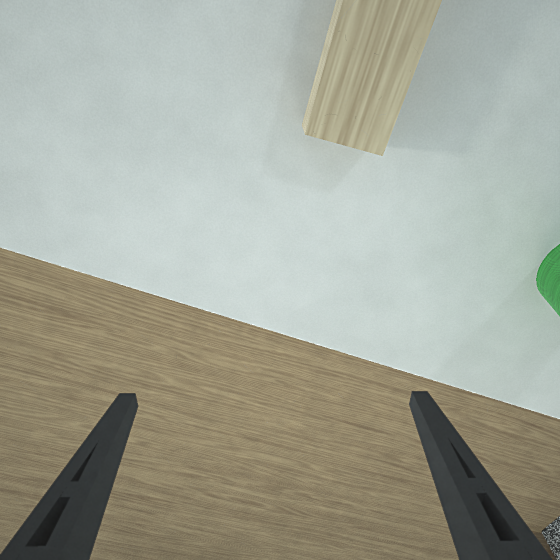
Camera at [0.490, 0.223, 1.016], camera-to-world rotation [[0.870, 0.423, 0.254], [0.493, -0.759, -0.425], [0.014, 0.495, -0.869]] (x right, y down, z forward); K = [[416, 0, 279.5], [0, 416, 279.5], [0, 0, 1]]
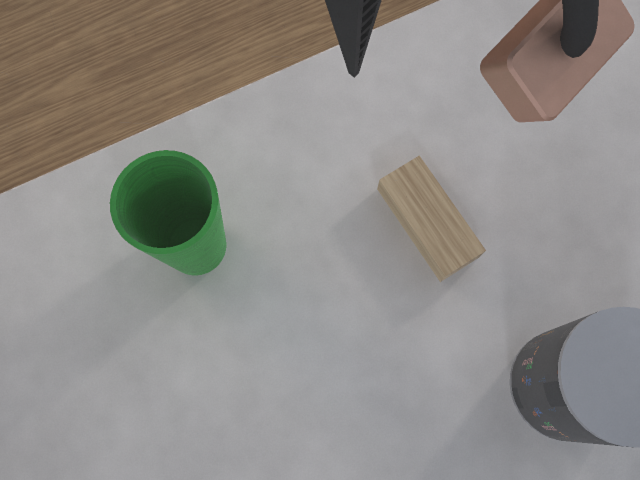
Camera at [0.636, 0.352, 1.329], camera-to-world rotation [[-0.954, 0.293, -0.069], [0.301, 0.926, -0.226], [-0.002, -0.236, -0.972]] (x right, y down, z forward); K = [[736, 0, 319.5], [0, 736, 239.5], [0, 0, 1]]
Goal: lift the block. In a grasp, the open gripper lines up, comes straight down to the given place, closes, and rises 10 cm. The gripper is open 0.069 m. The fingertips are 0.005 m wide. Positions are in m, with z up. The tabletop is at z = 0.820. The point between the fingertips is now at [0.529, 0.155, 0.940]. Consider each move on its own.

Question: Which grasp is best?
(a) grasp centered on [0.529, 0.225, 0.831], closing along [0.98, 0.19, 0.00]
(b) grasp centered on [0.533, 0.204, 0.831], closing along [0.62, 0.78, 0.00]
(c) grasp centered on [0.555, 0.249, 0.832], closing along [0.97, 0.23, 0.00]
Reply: (a)

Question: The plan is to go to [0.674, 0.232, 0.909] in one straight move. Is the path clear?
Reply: No

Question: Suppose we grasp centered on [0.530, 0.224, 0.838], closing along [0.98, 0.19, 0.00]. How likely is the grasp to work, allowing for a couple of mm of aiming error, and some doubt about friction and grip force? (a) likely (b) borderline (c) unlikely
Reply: a
